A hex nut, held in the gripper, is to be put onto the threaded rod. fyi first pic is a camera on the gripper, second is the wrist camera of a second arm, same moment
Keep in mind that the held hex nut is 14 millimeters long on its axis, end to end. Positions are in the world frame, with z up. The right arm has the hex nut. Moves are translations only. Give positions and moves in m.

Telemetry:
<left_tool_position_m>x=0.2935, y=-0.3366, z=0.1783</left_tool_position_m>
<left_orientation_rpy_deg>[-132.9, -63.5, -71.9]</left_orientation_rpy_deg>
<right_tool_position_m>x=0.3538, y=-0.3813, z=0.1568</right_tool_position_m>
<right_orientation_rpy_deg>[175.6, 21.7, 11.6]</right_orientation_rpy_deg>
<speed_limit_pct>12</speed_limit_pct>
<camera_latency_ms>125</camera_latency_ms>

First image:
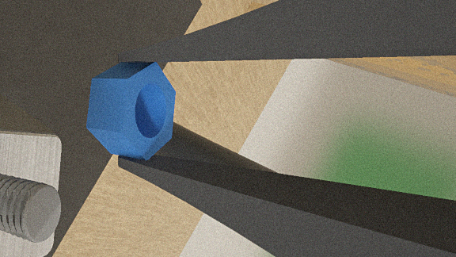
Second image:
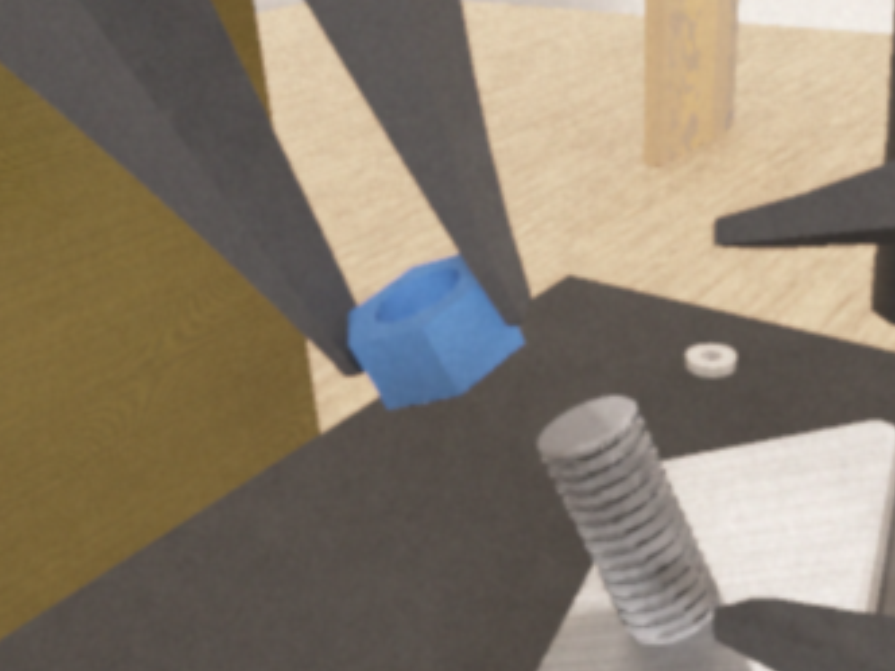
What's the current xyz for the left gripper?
x=0.2935, y=-0.3366, z=0.1783

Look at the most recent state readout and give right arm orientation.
[175.6, 21.7, 11.6]
